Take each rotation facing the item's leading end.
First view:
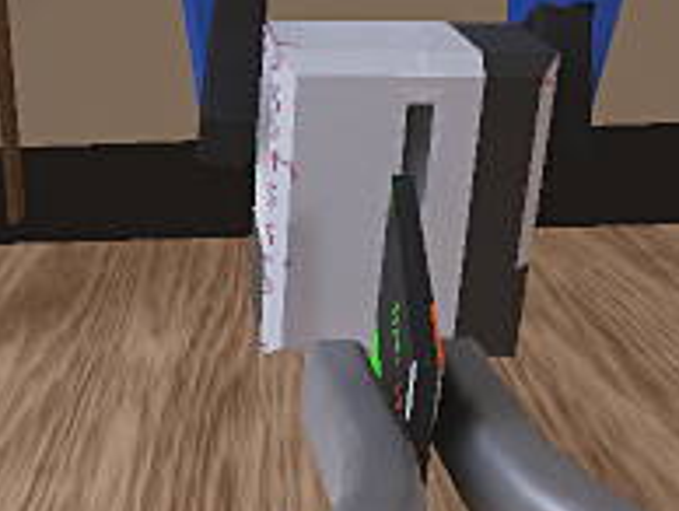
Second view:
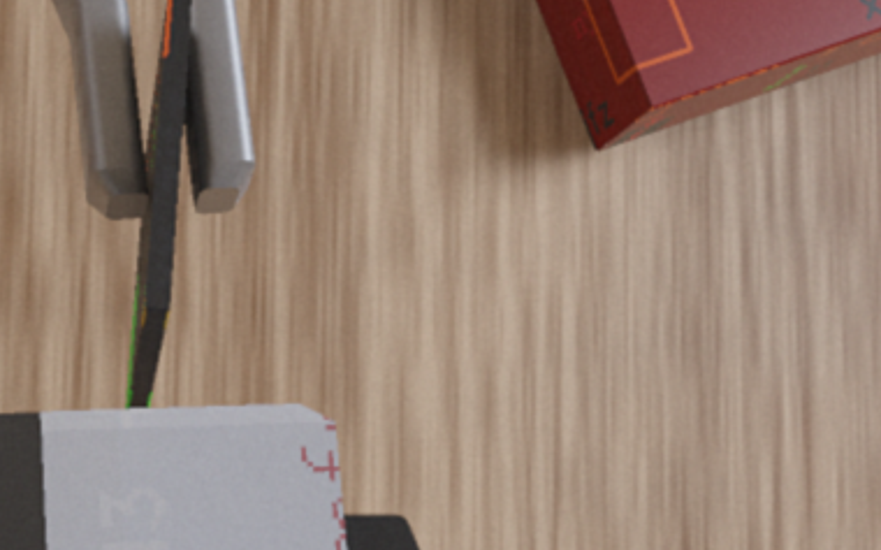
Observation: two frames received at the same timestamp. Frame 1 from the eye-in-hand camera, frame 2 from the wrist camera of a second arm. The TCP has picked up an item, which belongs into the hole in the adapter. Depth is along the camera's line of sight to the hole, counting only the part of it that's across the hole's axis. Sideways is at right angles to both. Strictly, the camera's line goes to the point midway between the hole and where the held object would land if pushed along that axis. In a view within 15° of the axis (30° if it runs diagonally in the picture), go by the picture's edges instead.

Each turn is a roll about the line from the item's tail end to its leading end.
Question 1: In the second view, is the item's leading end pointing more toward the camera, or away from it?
toward
